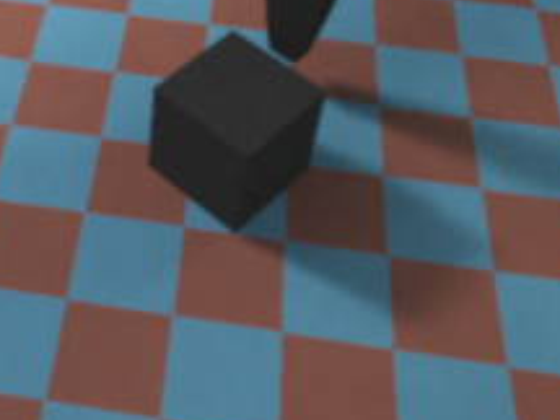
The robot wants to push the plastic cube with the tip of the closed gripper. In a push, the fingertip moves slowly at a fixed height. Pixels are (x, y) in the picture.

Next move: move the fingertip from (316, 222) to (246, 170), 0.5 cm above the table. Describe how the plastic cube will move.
It slides along with almost no turn.
